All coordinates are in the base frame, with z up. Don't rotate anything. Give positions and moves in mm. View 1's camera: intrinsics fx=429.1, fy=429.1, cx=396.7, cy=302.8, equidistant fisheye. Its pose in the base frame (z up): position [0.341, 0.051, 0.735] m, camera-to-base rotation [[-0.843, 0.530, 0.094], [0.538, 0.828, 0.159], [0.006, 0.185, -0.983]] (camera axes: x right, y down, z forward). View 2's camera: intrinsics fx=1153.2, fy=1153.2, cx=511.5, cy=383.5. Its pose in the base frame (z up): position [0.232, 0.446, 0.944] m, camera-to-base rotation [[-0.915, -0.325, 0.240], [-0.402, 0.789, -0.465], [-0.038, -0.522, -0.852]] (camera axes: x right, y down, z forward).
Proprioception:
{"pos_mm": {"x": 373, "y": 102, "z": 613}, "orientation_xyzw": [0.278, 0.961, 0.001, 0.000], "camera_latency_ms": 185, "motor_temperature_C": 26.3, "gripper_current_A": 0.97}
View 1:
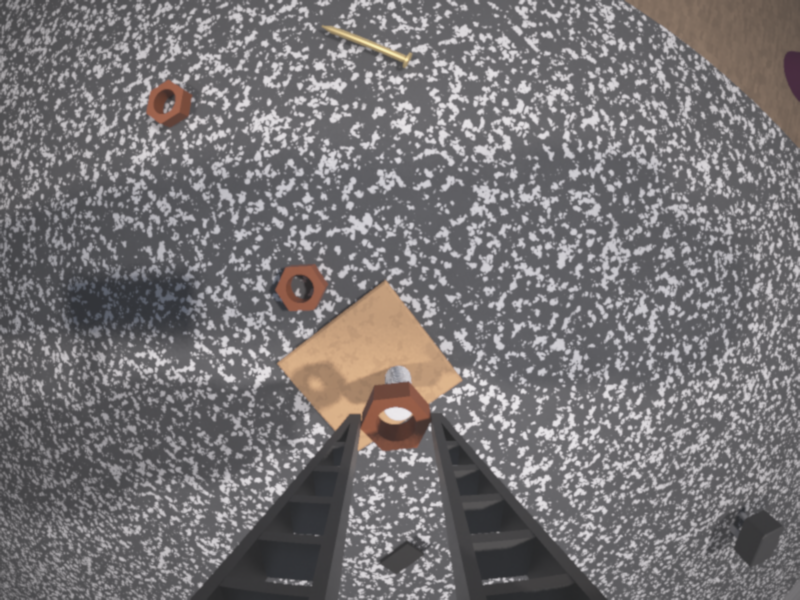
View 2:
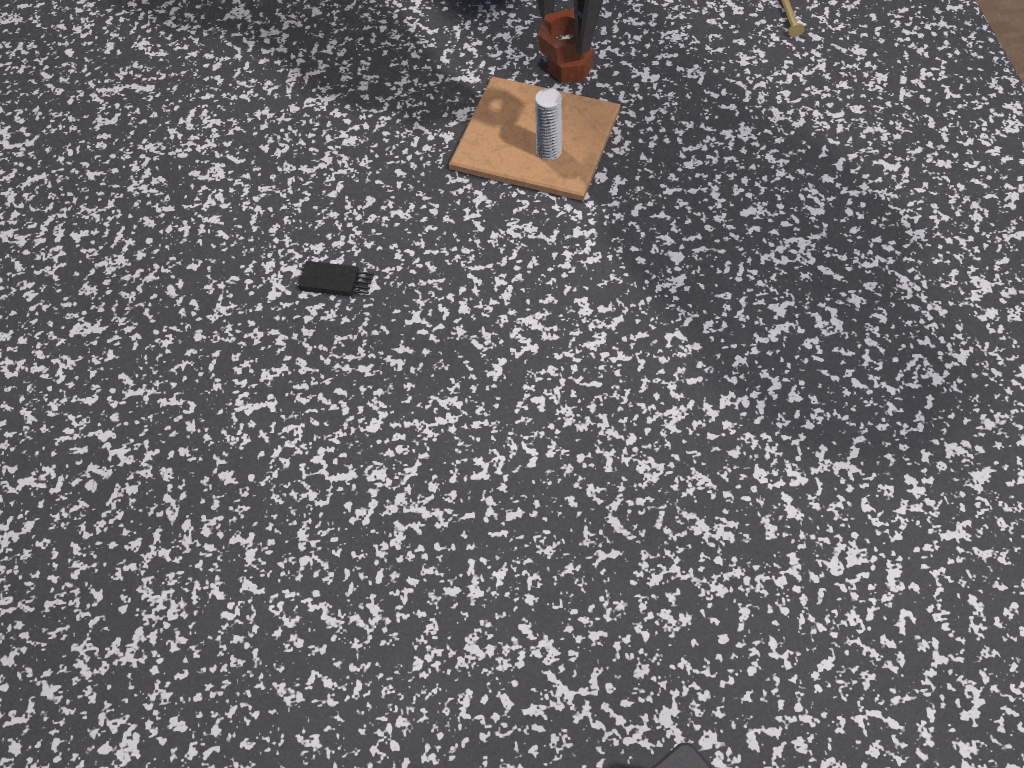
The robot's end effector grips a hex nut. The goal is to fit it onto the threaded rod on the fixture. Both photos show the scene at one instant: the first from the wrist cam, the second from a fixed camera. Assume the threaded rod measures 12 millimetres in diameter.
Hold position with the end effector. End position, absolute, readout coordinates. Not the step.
{"x": 373, "y": 102, "z": 613}

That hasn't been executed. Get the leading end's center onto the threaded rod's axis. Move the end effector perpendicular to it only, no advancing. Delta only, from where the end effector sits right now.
{"x": 4, "y": 9, "z": 0}
